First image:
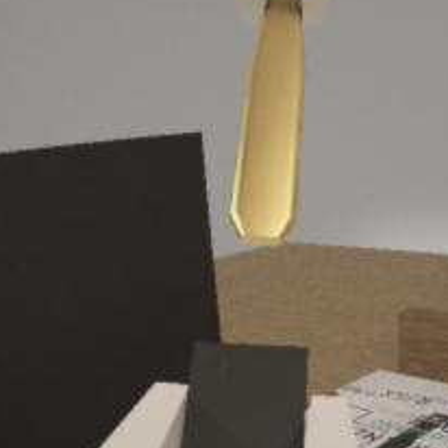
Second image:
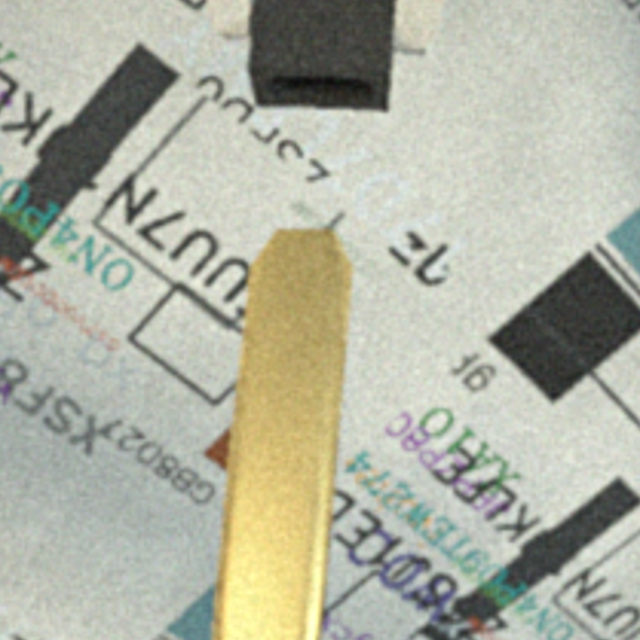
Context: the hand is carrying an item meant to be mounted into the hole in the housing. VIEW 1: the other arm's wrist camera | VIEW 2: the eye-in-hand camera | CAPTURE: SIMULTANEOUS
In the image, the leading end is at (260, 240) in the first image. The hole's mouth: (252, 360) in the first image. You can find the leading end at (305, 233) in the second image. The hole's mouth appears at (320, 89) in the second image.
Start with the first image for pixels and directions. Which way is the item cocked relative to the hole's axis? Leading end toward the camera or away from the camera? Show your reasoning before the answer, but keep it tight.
Leading end at (260, 240)
50 mm back along its center line: (280, 39)
If it were straight, that would be at (280, 49)
The difference has a component of 10.0 px toward the camera
At about 3.99 px/mm, that's 10.0 / 3.99 = 2.5 mm
Its back end leans asin(2.5 / 50) = 3° that way, so its leading end points away from the camera
So: away
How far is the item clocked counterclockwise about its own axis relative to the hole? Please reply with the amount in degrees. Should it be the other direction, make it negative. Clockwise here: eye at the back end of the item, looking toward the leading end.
7
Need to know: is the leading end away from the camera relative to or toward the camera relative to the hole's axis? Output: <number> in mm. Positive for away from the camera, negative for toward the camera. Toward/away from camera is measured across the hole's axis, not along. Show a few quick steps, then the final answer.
The first image: leading end at (260, 240), hole at (252, 360)
The second image: leading end at (305, 233), hole at (320, 89)
Let g be the gap along the axis, d the offset away from the first image's camera, and s the offset to the right in the first image
s ≈ -0.5 mm
In the first image it looks 18.6 mm out along the axis: 0.87 g - 0.5 d = 18.6
In the second image it looks 15.6 mm out along the axis: 0.85 g + 0.52 d + 0.1 s = 15.6
Solving: g = 19.9 mm, d = -2.5 mm
So: -2.5
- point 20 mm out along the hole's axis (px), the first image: (262, 250)
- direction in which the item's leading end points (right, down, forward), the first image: [-0.04, 0.83, -0.55]
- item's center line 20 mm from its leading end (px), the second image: (287, 410)
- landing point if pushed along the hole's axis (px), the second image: (321, 77)
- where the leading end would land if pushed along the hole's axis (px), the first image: (250, 351)
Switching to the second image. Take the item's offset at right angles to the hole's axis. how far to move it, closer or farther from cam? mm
farther, 2.6 mm
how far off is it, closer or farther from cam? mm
closer, 2.6 mm
